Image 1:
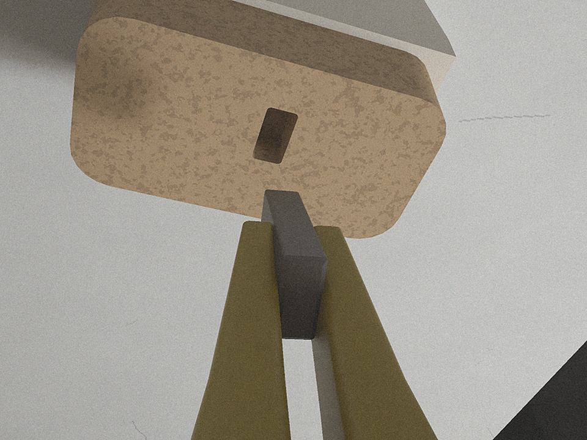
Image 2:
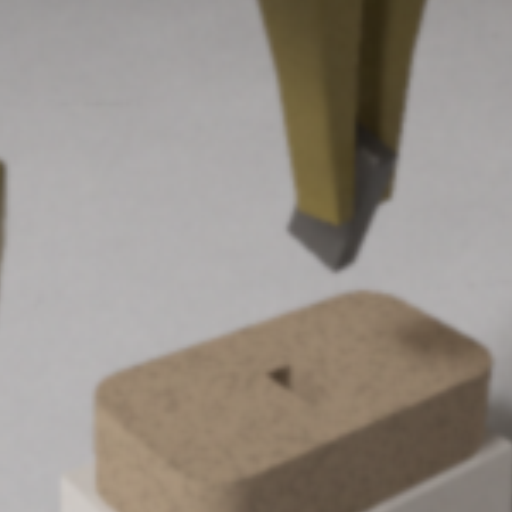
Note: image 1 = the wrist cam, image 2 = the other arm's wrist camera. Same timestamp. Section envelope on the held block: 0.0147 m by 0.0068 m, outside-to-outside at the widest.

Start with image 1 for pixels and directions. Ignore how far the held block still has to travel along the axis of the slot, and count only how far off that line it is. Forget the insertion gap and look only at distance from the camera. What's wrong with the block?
Too close to the camera.
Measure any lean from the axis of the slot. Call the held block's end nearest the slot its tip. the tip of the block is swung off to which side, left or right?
left
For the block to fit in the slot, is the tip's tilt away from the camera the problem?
Yes
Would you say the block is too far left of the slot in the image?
No
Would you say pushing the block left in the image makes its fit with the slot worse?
No
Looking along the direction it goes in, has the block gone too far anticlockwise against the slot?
Yes
